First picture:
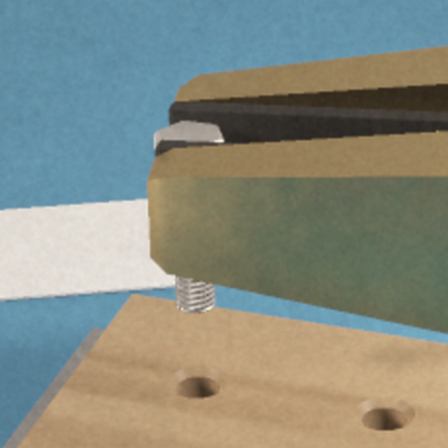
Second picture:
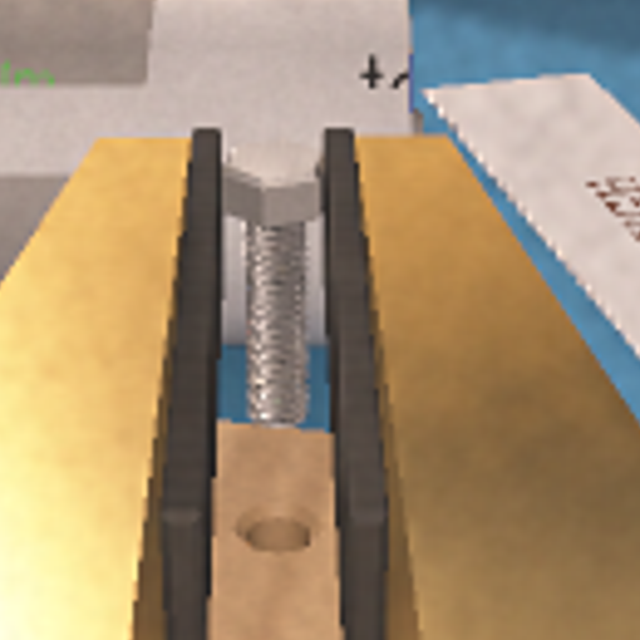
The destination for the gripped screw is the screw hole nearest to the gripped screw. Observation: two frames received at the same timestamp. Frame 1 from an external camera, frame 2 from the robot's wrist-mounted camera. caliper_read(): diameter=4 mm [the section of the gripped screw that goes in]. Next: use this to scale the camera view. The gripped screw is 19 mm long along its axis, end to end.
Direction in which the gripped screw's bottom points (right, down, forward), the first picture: [0.02, 0.85, 0.53]
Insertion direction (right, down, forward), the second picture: [0.00, 0.92, 0.38]
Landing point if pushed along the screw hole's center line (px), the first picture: (198, 382)
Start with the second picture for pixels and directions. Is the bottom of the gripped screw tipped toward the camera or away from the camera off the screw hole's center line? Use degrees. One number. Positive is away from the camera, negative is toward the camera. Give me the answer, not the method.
0.0
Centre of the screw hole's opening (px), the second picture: (278, 527)
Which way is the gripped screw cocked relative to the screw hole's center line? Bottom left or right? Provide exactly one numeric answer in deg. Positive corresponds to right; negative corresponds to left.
+0.4
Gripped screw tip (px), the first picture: (195, 304)
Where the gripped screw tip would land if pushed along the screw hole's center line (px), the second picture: (278, 528)
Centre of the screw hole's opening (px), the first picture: (197, 382)
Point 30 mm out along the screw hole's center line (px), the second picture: (276, 126)
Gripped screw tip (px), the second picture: (277, 414)
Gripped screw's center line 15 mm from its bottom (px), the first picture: (190, 169)
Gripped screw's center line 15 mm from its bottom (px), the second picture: (275, 211)
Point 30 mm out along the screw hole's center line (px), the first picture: (187, 114)
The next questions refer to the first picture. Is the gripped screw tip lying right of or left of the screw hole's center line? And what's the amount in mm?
0 mm
